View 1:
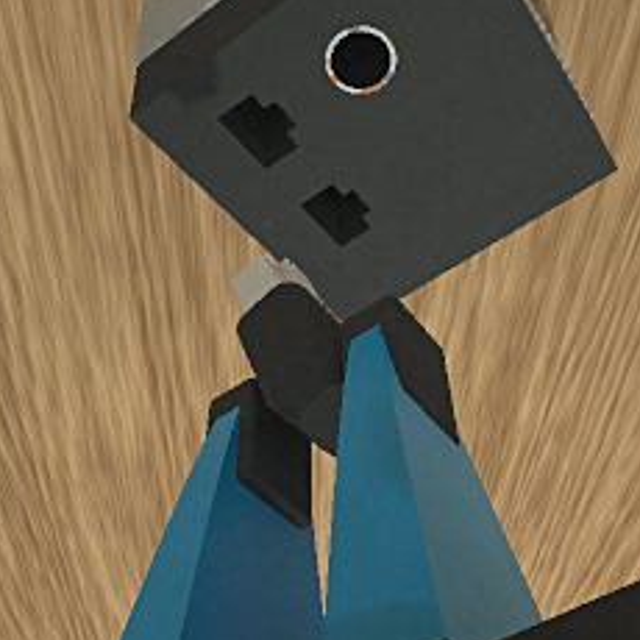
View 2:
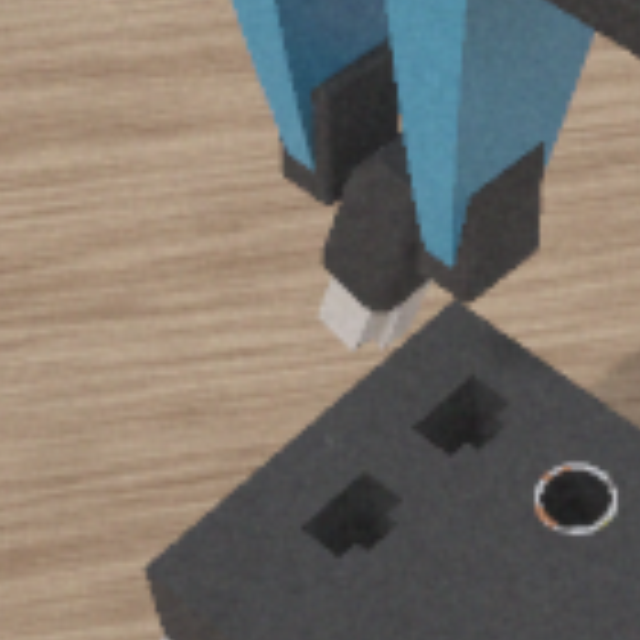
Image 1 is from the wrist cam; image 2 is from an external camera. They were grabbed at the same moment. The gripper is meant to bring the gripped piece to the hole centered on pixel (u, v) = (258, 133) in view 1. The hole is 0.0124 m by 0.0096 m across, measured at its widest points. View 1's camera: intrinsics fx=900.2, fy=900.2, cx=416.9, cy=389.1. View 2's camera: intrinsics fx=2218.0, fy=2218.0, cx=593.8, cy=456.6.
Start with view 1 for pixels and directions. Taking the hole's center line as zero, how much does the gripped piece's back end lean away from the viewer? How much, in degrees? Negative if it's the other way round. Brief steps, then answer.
Tip at (270, 289)
30 mm back along its center line: (323, 386)
If it were straight, that would be at (276, 433)
The difference has a component of 35.9 px toward the viewer
At about 5.06 px/mm, that's 35.9 / 5.06 = 7.1 mm
Its back end leans asin(7.1 / 30) = 14° that way, so its tip points away from the viewer
Final answer: -14
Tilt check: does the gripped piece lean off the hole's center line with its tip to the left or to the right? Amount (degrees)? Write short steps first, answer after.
Tip at (270, 289)
30 mm back along its center line: (323, 386)
If it were straight, that would be at (276, 433)
The difference has a component of 47.5 px to the right
At about 7.55 px/mm, that's 47.5 / 7.55 = 6.3 mm
Its back end leans asin(6.3 / 30) = 12° that way, so its tip points to the left
Final answer: left, 12 degrees
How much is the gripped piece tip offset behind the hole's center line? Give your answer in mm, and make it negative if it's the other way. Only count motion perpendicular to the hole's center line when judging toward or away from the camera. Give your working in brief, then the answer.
View 1: tip at (270, 289), hole at (258, 133)
View 2: tip at (366, 310), hole at (461, 415)
Let g be the gap along the axis, d the offset away from view 1's camera, and s the offset to the right in view 1
s ≈ 0.9 mm
In view 1 it looks 23.8 mm out along the axis: 0.51 g + 0.86 d = 23.8
In view 2 it looks 14.3 mm out along the axis: 0.58 g - 0.08 d - 0.81 s = 14.3
Solving: g = 27.5 mm, d = 11.4 mm
Final answer: 11.4
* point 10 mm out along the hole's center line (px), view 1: (260, 165)
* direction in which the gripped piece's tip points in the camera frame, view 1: [-0.36, -0.51, 0.78]
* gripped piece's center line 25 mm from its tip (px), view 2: (406, 213)
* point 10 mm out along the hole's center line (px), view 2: (458, 372)
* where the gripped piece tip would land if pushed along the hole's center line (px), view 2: (381, 432)
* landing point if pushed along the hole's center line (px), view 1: (266, 190)
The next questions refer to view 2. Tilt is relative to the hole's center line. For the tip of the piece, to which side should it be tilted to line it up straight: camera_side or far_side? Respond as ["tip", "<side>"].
["tip", "camera_side"]
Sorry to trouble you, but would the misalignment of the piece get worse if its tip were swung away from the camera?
Yes
